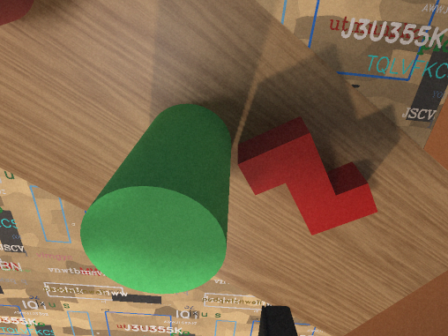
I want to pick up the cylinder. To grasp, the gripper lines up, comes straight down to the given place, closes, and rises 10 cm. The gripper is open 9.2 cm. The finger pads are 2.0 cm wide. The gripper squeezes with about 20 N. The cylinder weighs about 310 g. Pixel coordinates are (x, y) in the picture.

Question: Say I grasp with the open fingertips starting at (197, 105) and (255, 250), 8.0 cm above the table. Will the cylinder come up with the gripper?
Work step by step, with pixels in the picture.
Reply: Way in: clear.
The fingers overlap it by 2.9 cm from their tips.
They meet a corner or a slope.
That's too steep for friction to hold.
Answer: No.
